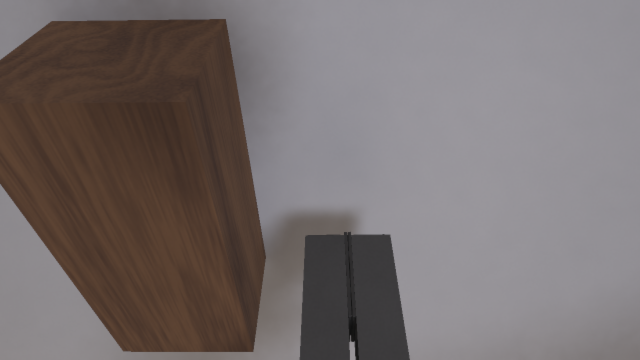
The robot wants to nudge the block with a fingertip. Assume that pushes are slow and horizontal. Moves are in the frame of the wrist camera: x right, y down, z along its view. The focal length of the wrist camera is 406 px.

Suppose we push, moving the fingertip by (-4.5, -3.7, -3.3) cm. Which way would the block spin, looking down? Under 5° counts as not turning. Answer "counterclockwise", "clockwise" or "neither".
counterclockwise
